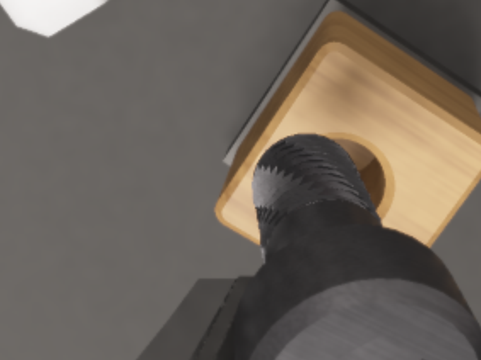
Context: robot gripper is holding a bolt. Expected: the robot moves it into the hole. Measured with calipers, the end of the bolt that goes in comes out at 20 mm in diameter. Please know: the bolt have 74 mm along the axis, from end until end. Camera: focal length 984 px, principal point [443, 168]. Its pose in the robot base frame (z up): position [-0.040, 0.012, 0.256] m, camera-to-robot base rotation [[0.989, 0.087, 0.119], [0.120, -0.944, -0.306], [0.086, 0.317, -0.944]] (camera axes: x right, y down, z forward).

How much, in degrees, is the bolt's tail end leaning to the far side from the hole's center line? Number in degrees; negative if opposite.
1
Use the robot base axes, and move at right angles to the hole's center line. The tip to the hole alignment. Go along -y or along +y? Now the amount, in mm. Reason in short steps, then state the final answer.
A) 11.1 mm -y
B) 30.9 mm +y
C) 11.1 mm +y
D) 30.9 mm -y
Move right ≈ 6.7 mm, along [1.00, 0.00, 0.00]
Move to the far side ≈ 11.1 mm, along [0.00, -1.00, 0.00]
y: 6.7 × 0.0 + 11.1 × -1.0 = -11.1 mm
=> A
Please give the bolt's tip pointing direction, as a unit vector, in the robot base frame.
[-0.16, 0.02, -0.99]
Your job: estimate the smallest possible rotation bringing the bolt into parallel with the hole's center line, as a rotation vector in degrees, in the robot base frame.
[-1, -9, 0]
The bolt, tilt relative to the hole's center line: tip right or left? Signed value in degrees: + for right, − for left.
-9
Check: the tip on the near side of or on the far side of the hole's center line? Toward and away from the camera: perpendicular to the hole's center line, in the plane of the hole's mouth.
Near side
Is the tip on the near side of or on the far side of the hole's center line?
Near side
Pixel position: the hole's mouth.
[337, 187]
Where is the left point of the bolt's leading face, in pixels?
[255, 179]
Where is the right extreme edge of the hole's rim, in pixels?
[385, 191]
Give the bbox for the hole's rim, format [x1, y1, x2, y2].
[289, 141, 385, 231]
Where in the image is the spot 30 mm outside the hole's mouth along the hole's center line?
[335, 240]
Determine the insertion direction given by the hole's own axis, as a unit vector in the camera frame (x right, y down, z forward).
[-0.09, -0.32, 0.94]
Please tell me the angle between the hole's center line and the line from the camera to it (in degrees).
20 degrees
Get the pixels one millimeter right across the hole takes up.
4.6
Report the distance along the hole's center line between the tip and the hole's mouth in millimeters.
29.5 mm
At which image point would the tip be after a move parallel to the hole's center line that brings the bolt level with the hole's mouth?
[311, 135]
